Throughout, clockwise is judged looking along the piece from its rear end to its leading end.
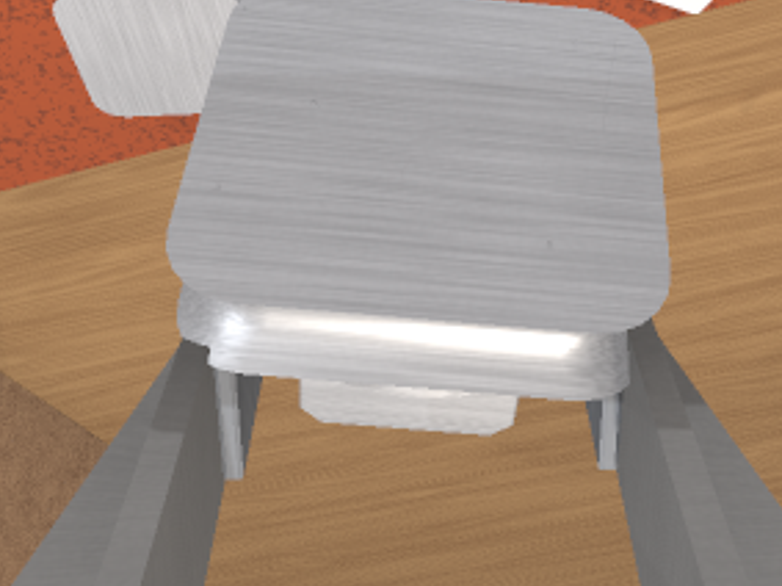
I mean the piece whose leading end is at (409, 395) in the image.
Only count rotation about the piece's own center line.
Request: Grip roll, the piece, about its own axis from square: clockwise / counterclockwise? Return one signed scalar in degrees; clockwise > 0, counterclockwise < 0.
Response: 5
